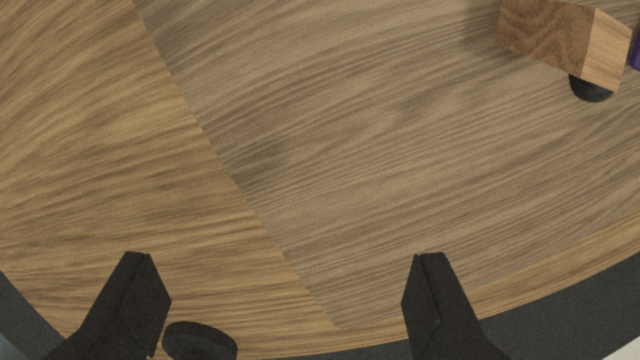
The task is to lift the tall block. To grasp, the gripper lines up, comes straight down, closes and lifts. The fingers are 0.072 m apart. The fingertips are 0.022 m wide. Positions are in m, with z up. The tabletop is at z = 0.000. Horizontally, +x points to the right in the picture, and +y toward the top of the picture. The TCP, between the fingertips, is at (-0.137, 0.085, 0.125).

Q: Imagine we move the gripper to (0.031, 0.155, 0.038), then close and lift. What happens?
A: A finger hits the tall block on the way in.

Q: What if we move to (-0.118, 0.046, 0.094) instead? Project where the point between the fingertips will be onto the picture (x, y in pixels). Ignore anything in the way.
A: (336, 288)

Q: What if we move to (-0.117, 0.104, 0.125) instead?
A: (357, 235)
